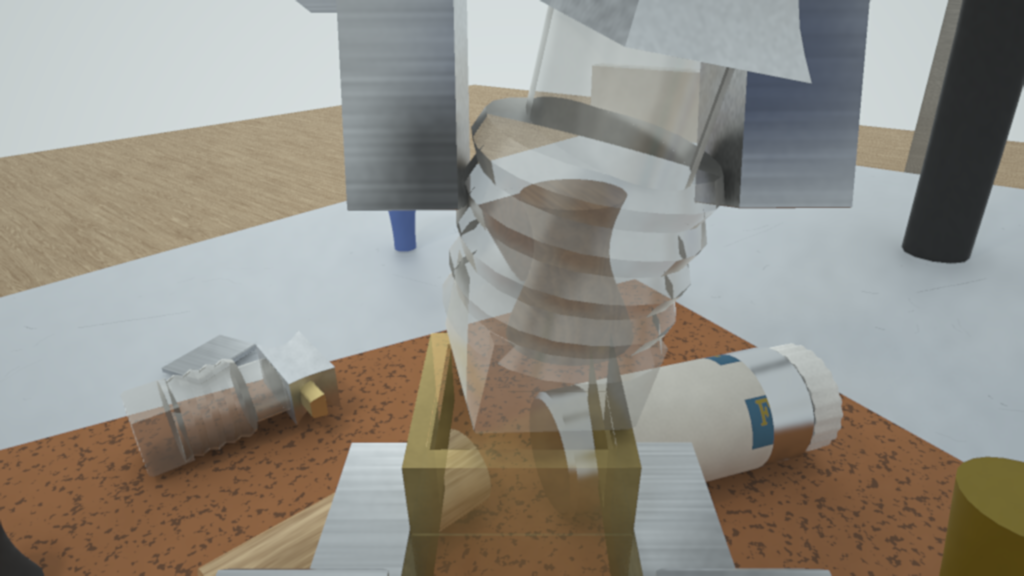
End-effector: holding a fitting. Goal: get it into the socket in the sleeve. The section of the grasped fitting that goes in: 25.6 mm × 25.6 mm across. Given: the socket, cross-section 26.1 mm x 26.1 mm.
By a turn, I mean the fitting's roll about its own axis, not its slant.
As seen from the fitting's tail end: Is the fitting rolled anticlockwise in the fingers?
yes
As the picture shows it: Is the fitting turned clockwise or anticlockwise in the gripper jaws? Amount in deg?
15° anticlockwise
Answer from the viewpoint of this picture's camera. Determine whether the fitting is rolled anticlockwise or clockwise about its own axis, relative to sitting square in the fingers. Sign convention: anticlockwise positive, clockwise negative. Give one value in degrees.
+15
